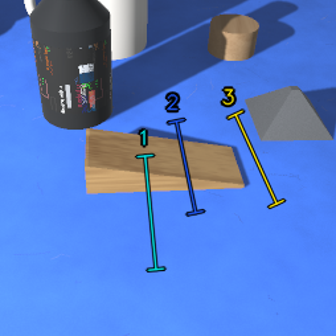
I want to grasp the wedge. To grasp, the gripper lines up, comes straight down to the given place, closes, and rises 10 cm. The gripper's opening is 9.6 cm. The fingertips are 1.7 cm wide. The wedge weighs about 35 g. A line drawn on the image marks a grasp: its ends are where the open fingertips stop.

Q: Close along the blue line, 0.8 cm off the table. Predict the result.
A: It's held firmly, and lifts cleanly.
